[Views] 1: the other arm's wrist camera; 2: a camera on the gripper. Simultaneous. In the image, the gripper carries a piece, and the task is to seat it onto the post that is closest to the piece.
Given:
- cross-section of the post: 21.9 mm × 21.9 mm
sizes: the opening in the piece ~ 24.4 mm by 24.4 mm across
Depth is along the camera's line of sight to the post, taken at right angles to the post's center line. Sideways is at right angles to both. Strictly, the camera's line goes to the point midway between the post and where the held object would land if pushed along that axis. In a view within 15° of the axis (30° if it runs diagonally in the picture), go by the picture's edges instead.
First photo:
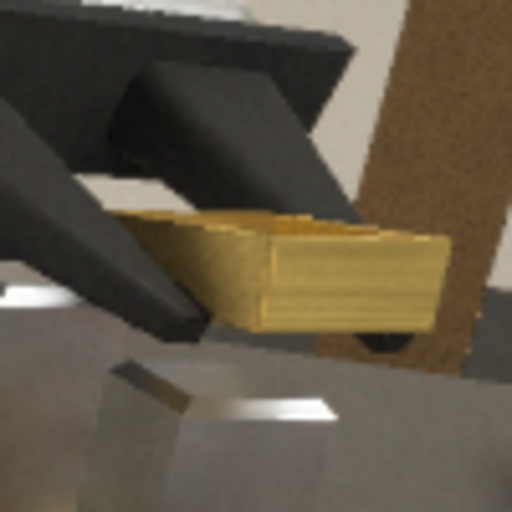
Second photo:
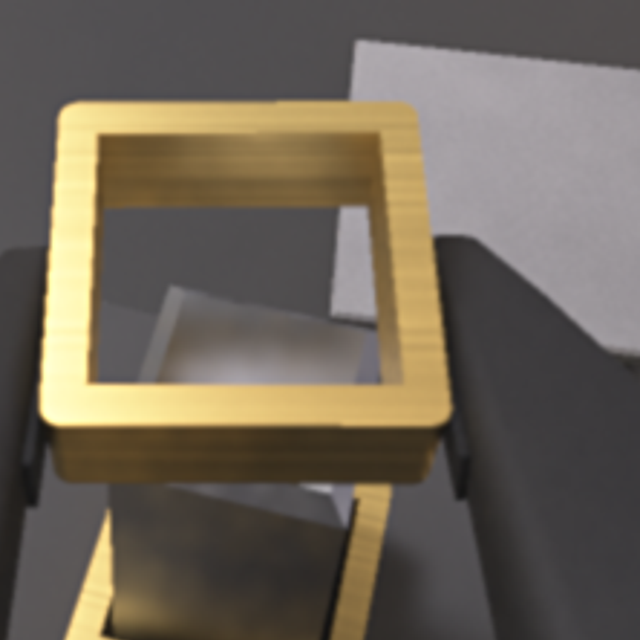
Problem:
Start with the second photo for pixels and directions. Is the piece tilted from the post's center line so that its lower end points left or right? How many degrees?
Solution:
right, 1°

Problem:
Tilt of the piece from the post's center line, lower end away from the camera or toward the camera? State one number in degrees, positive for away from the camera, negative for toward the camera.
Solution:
6

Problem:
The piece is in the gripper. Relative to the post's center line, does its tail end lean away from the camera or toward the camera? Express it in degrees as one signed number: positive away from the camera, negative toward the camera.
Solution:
-6

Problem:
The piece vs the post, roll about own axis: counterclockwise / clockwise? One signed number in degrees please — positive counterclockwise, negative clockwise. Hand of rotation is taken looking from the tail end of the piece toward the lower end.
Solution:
15

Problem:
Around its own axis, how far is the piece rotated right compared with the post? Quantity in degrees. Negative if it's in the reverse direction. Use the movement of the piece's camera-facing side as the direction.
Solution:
15

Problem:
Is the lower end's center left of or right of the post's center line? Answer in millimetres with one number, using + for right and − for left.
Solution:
-2.1

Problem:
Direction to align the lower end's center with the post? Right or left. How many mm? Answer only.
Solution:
right, 2.1 mm

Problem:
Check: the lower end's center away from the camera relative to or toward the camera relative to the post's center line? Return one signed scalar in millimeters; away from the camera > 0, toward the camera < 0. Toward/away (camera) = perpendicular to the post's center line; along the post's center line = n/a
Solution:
0.9

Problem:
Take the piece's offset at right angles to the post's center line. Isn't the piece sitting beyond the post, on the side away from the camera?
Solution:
Yes
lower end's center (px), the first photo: (257, 314)
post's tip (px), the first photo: (223, 379)
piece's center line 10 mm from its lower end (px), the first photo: (273, 234)
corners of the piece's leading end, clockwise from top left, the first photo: (84, 297), (259, 297), (437, 332), (254, 333)
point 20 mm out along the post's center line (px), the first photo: (262, 225)
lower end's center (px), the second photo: (237, 321)
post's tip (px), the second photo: (253, 387)
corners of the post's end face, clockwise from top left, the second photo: (185, 292), (366, 333), (330, 493), (134, 445)
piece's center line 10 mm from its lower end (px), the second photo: (240, 259)
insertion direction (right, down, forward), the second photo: [0.00, 0.63, 0.78]
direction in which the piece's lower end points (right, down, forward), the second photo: [0.03, 0.55, 0.84]
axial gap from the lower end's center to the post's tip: 8.8 mm
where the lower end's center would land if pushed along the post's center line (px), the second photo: (232, 377)
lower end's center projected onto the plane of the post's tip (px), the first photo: (240, 381)

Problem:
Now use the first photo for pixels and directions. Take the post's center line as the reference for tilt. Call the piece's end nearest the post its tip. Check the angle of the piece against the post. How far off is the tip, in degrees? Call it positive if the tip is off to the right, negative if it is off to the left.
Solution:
+3°

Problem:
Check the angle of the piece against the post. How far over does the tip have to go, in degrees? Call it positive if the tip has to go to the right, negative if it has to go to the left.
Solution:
-3°
